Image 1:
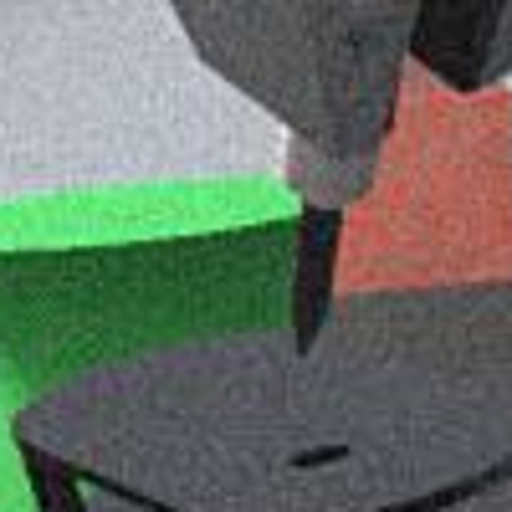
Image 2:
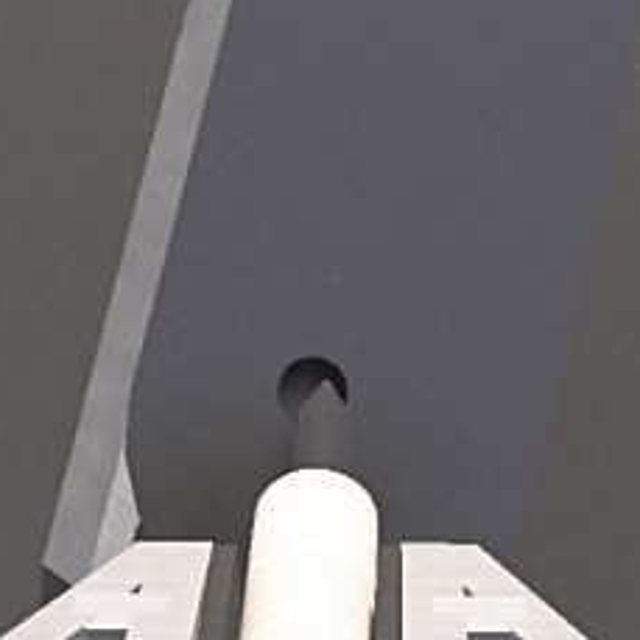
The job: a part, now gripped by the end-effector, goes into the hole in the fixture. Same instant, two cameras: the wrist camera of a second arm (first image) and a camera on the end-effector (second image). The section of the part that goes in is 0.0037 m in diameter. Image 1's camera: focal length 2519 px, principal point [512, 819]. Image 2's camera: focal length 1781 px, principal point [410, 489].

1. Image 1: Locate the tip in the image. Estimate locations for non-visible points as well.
[302, 355]
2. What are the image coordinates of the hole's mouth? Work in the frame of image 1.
[319, 456]
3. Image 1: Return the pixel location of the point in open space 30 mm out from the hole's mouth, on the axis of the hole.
[234, 129]
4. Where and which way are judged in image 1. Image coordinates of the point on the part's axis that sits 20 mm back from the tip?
[325, 176]
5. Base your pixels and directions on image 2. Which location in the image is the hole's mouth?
[313, 391]
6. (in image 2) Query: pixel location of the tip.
[326, 383]
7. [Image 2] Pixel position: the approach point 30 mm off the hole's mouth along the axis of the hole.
[329, 343]
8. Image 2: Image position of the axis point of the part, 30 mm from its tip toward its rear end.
[310, 606]
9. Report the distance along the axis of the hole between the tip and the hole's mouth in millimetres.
9.4 mm
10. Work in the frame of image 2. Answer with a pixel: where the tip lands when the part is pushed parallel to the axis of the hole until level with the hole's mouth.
[321, 395]
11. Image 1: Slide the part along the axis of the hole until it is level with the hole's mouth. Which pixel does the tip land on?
[327, 454]
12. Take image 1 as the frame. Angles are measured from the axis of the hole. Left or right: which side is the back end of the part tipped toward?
Right
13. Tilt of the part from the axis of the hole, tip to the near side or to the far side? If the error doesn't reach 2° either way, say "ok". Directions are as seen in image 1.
far side
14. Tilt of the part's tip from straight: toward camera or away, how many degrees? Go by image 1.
Away, 30°
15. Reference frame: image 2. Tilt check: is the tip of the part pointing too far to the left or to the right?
right
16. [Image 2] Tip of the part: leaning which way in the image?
Right
